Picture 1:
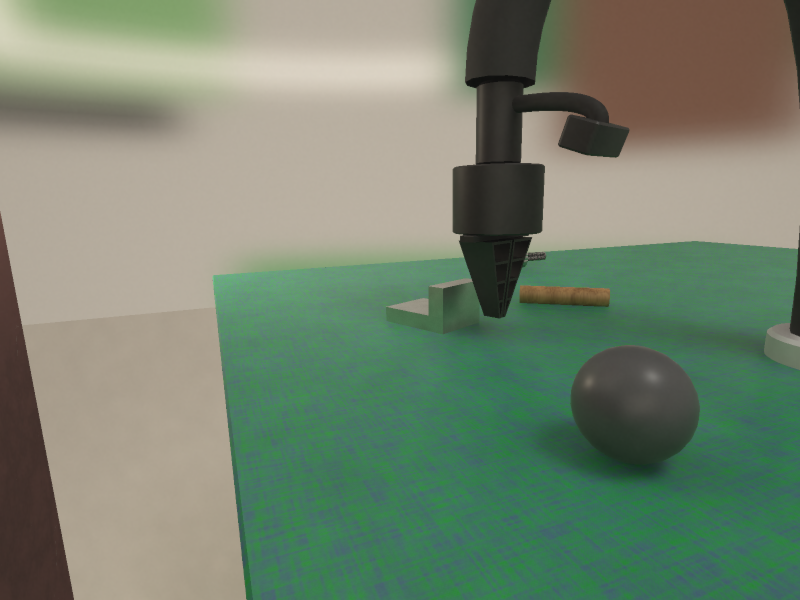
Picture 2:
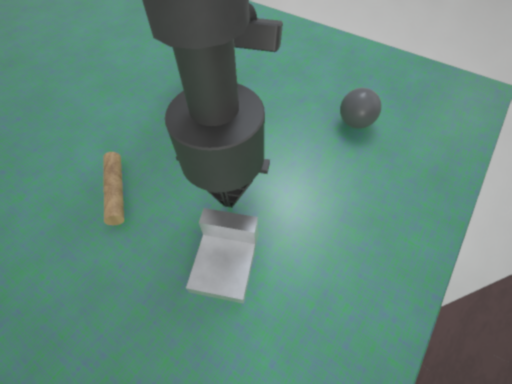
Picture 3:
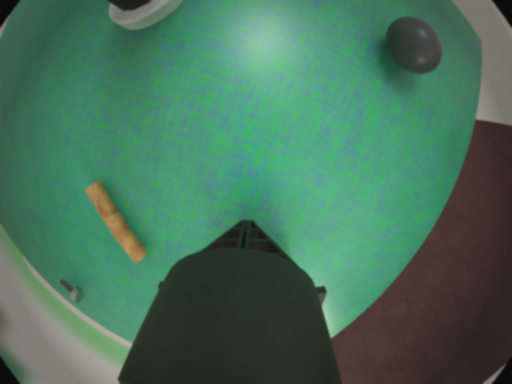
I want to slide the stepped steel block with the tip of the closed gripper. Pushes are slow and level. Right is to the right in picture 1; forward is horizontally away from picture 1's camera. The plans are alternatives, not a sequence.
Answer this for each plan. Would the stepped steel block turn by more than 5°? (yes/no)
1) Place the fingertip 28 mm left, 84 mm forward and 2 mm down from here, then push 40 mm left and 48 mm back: yes
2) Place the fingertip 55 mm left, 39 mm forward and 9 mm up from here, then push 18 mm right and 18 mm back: no
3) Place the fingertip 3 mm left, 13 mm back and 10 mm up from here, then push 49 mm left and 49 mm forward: no
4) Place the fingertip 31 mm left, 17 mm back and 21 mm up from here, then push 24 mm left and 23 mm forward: yes
